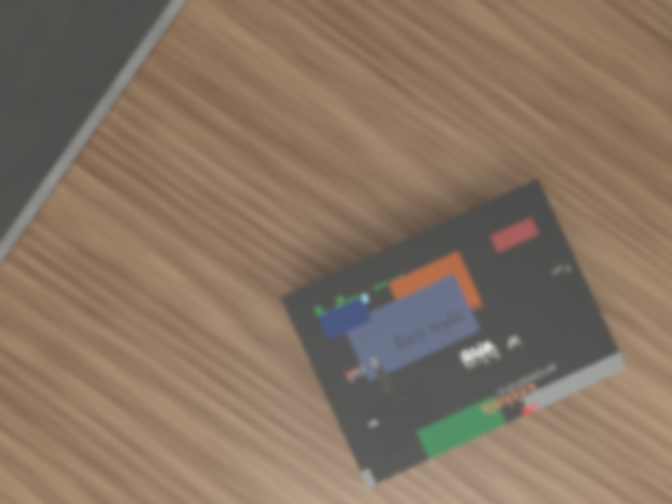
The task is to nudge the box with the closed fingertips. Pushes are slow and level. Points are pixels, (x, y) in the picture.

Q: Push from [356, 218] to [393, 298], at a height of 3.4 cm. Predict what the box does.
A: It slides, and turns counterclockwise by about 10° (seen from above).
